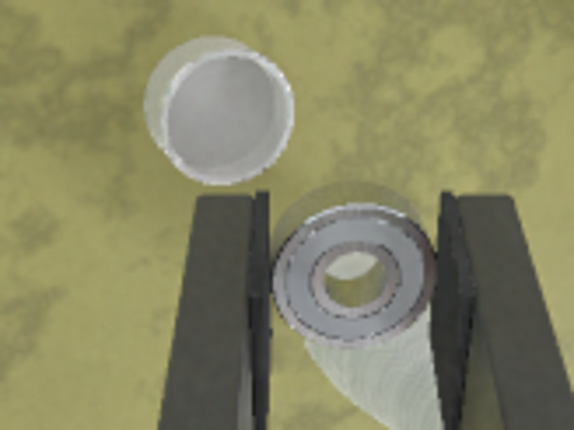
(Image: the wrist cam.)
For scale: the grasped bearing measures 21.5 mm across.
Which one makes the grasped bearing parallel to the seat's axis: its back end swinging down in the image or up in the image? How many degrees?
Up, 6.1 degrees
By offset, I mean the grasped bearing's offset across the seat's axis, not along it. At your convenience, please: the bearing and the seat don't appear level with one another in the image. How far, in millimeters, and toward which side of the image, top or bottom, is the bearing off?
Toward the bottom, 5.1 mm
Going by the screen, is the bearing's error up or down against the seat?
The error is down on the screen.
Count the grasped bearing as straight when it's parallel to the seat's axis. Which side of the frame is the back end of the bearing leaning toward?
Left
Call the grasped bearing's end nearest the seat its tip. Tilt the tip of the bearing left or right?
Left
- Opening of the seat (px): (229, 118)
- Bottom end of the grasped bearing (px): (348, 253)
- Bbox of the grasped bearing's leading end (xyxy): [267, 180, 427, 320]
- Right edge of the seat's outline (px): (288, 112)
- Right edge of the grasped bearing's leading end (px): (426, 251)
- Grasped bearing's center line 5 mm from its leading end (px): (353, 272)
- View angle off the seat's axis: 23.3 degrees
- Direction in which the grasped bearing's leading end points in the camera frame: [-0.10, -0.42, 0.90]
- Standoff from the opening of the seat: 50.8 mm
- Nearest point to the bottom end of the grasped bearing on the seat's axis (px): (346, 217)
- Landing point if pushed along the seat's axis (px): (231, 146)
